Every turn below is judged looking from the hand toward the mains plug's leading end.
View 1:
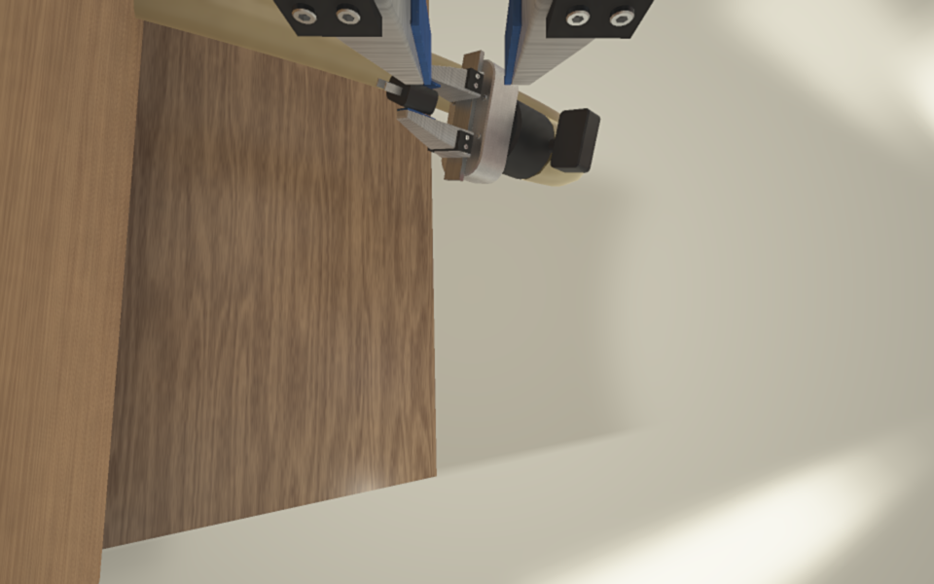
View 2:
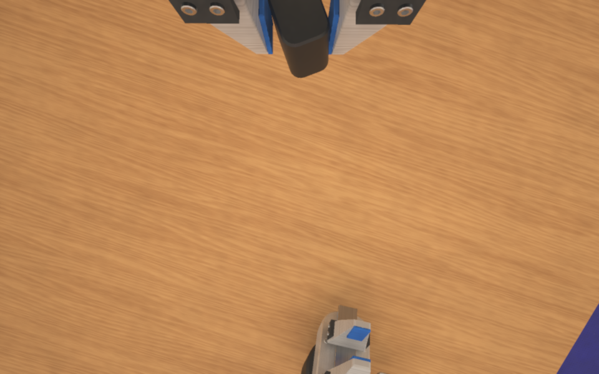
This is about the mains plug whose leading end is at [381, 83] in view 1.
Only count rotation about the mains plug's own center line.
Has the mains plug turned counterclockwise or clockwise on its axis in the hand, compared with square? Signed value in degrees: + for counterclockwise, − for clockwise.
20

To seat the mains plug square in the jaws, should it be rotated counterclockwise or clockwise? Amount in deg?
20 degrees clockwise
